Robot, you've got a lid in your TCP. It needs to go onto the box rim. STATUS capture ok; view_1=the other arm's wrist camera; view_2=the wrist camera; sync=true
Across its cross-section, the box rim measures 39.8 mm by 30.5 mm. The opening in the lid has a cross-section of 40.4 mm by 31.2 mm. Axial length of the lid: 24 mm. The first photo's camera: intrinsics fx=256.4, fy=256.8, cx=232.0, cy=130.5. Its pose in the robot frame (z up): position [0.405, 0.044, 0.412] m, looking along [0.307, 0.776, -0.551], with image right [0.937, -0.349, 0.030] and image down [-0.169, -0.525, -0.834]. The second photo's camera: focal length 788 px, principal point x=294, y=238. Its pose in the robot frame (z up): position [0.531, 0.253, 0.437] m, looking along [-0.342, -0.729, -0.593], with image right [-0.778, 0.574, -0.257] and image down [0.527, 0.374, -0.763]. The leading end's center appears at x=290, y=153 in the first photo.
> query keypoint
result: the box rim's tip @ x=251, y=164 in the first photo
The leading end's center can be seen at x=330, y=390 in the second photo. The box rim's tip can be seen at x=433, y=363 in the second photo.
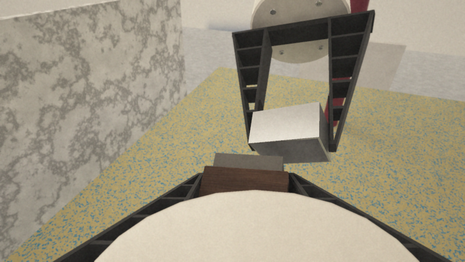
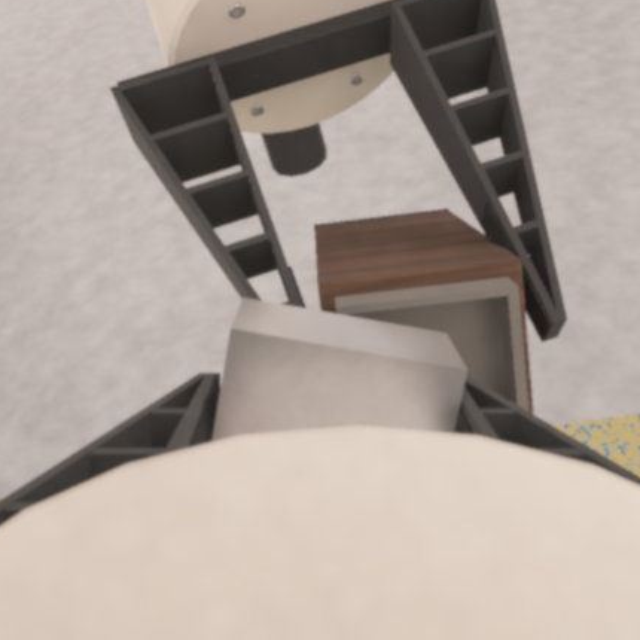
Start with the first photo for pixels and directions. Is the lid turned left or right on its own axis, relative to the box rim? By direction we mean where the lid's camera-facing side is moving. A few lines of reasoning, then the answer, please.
Across its leading end, its midline runs from x=259, y=155 to x=325, y=150
Matched to the box rim, that would run from x=256, y=150 to x=326, y=155
So it's rolled about 17° left
Answer: Left
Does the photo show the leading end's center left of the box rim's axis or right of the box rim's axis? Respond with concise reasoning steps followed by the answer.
Leading end at x=290, y=153, box rim at x=251, y=164
Gap along the axis ≈ 9.4 mm
Pushed straight on, it lands at x=289, y=167
Its miss has a component of 37.8 px right
Scale that way ≈ 1.63 px/mm
Offset = 37.8 / 1.63 = 23.2 mm
Answer: Right
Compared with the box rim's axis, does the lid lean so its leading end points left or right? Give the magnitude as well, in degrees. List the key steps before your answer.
Leading end at x=290, y=153
20 mm back along its center line: x=291, y=125
If it were straight, that would be at x=291, y=125
The difference has a component of 0.4 px right
At about 1.55 px/mm, that's 0.4 / 1.55 = 0.3 mm
Its tail end leans asin(0.3 / 20) = 1° that way, so its leading end points left
Answer: Left, 1 degree
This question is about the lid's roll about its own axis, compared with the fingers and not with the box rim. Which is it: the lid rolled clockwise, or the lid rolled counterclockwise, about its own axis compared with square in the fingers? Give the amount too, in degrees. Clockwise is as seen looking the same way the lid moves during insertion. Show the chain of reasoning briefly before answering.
Across its leading end, its midline runs from x=259, y=155 to x=325, y=150
Square in the fingers, that would run from x=257, y=152 to x=326, y=153
So it's rolled about 10° clockwise
Answer: Clockwise, 10 degrees
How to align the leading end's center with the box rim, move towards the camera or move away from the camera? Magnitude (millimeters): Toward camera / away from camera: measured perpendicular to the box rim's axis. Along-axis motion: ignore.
Away, 2.5 mm
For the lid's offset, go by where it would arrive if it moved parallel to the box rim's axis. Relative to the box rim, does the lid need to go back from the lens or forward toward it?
Back from the lens, 2.5 mm.
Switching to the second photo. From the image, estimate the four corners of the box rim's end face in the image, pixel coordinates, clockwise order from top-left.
x=336, y=307, x=518, y=286, x=529, y=419, x=352, y=438
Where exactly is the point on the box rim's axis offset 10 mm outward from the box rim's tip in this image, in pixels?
x=441, y=378
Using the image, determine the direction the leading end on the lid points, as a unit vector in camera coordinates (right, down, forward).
[0.03, -0.16, 0.99]
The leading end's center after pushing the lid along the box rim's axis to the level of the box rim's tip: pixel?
x=329, y=376
